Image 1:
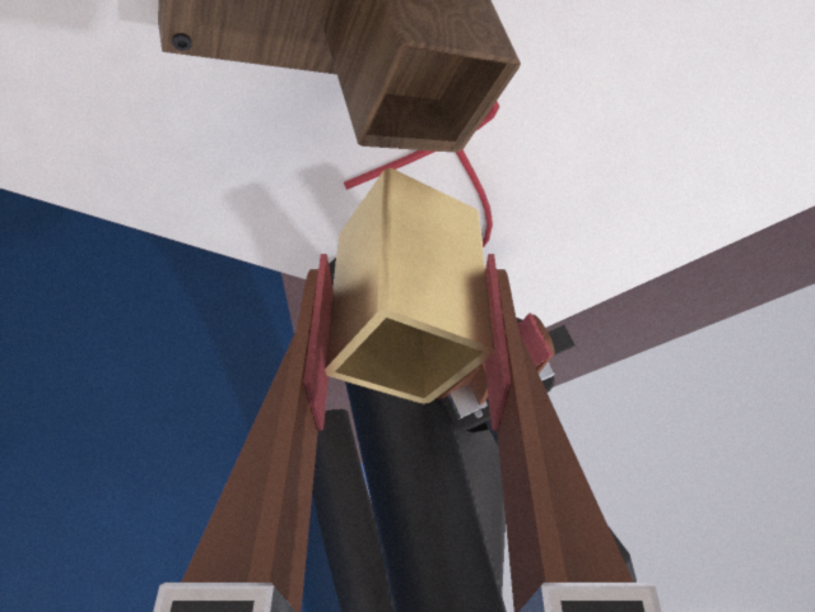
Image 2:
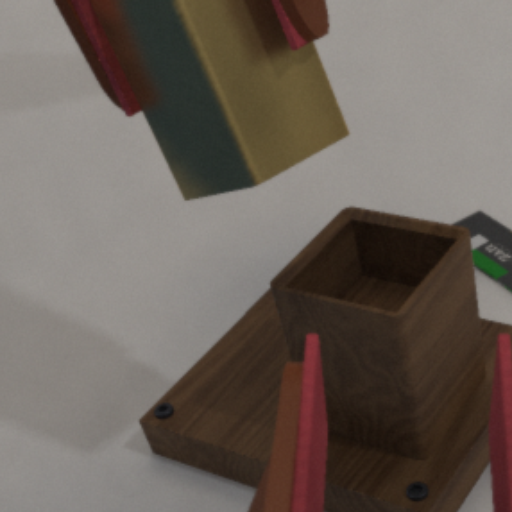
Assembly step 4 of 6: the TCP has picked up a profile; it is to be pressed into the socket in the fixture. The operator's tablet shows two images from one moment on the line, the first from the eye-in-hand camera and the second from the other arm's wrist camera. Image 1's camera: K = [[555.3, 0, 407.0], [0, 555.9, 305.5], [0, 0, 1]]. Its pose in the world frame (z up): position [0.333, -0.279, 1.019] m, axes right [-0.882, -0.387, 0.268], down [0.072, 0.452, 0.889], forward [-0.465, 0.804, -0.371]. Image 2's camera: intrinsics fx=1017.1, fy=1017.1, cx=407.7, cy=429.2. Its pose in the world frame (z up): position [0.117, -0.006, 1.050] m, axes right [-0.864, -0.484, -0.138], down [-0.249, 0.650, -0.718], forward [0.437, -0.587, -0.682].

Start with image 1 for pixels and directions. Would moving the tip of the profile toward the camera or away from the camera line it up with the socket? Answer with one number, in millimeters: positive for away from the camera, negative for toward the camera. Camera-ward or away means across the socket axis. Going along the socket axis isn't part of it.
-5
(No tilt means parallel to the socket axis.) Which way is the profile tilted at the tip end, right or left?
Right
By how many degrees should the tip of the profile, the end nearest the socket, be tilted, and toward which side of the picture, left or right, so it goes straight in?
11° to the left
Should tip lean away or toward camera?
toward
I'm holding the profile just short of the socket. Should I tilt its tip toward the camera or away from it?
Toward the camera.
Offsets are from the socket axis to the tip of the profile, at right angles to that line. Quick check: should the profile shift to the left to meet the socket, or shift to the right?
It should shift to the right.
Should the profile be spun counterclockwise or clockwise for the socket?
Counterclockwise
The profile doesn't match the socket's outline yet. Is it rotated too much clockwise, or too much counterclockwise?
It's rotated too much clockwise.
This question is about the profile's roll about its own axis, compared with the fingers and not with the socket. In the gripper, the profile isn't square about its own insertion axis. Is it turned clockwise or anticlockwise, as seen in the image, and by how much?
clockwise, 31°
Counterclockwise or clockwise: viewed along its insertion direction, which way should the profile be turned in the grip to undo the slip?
It should be turned counterclockwise in the grip.
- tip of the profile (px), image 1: [407, 225]
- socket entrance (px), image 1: [436, 104]
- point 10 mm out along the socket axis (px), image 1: [446, 131]
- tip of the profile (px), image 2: [266, 167]
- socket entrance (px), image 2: [370, 257]
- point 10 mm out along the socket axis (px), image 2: [363, 223]
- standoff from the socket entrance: 32 mm
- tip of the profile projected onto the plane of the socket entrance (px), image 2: [296, 282]
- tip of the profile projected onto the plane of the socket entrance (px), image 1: [379, 138]
